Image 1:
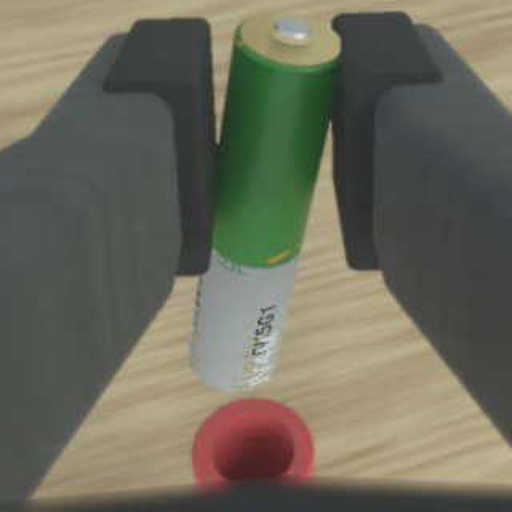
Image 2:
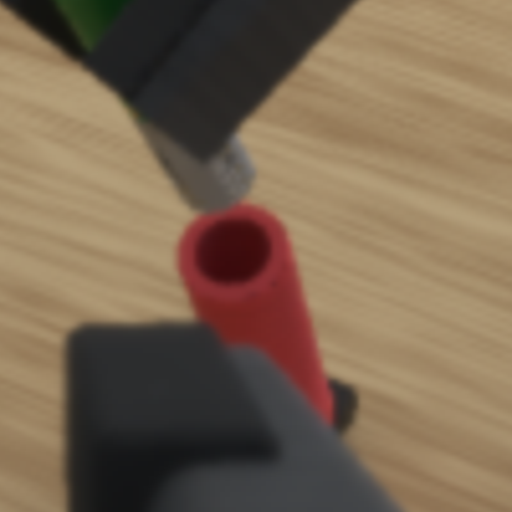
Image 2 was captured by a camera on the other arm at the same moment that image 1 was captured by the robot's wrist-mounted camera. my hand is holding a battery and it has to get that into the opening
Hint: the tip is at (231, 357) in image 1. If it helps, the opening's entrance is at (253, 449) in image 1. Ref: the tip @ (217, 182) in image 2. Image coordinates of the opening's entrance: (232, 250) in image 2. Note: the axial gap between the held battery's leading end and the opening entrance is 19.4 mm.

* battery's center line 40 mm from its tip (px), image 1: (284, 74)
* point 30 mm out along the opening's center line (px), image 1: (243, 298)
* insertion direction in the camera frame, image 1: [0.03, 0.79, 0.62]
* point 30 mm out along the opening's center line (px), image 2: (193, 129)
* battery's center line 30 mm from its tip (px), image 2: (131, 35)
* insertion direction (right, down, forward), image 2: [0.30, 0.38, 0.88]
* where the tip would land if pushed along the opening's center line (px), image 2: (241, 258)
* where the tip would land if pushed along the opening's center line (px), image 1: (239, 449)
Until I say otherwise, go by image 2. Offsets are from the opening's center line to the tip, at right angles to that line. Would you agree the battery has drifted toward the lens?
Yes
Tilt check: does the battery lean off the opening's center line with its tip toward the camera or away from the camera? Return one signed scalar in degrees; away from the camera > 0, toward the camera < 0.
-7.0
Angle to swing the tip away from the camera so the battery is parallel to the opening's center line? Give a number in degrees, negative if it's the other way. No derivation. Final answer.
7.0
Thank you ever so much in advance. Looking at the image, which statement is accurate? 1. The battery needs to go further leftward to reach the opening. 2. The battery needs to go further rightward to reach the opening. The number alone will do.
1
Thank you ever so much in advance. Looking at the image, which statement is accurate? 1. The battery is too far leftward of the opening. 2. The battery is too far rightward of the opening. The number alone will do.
2
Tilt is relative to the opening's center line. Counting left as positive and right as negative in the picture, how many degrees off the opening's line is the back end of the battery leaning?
8.1°
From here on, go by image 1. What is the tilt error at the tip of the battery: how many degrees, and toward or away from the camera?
3.2° toward the camera
